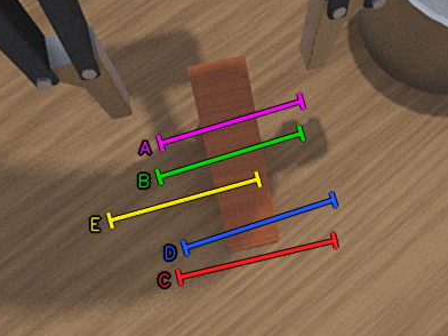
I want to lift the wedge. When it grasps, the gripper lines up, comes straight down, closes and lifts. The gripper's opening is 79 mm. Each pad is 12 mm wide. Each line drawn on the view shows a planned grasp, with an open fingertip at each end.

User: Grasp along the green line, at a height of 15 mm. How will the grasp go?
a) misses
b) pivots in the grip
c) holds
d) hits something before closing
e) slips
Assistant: c
